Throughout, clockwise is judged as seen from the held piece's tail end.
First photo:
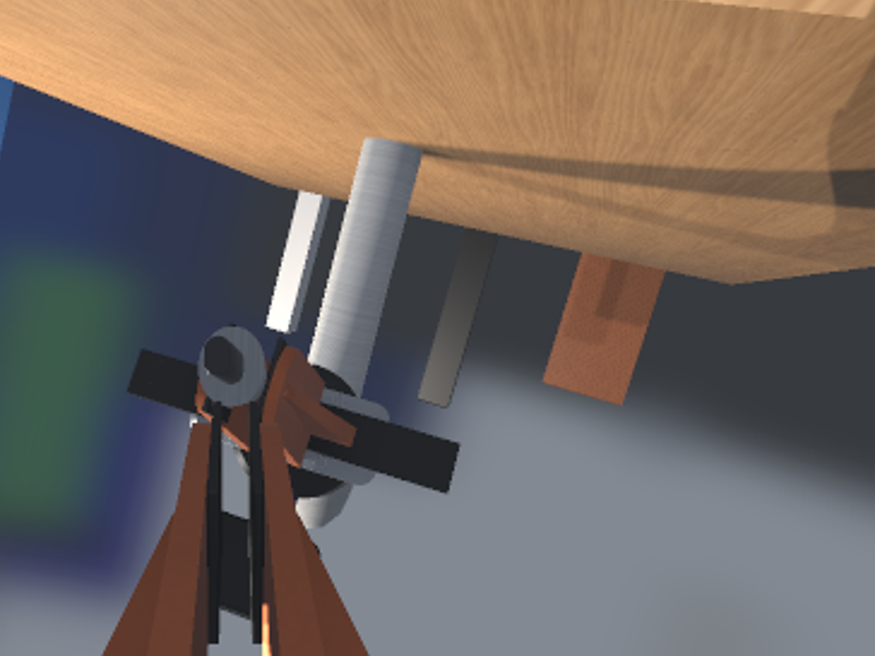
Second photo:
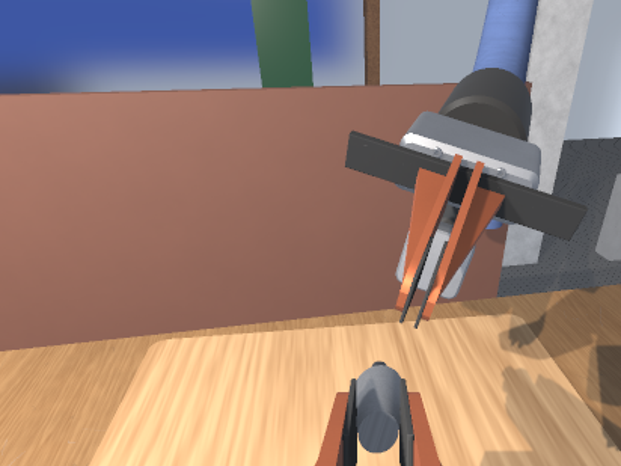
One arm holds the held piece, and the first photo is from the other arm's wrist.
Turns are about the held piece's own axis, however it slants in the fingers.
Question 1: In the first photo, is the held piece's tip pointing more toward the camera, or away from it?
toward

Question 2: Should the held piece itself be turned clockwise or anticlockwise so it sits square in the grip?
anticlockwise
